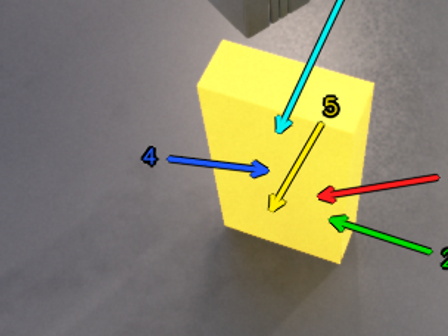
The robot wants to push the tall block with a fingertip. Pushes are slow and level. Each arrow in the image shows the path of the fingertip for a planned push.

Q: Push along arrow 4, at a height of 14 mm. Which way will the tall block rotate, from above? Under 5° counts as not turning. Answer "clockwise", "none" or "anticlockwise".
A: clockwise
